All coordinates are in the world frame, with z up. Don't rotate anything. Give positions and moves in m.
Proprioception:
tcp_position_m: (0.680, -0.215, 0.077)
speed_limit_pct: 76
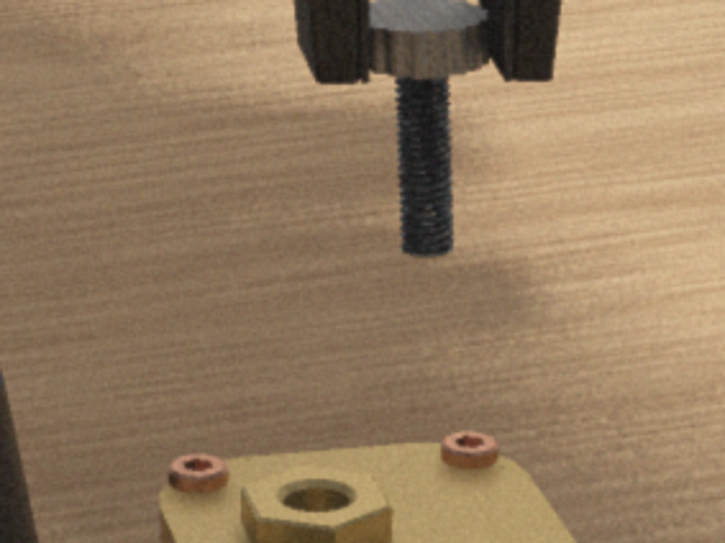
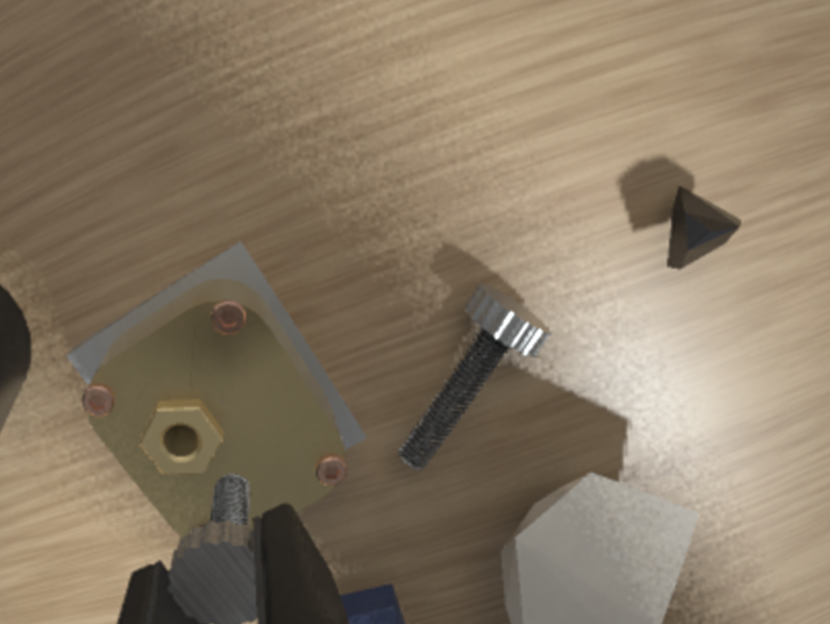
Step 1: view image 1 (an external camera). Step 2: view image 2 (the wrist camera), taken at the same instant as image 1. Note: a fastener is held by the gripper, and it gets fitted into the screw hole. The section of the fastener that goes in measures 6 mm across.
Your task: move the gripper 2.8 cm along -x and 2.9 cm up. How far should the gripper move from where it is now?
(-0.028, 0.000, 0.029)
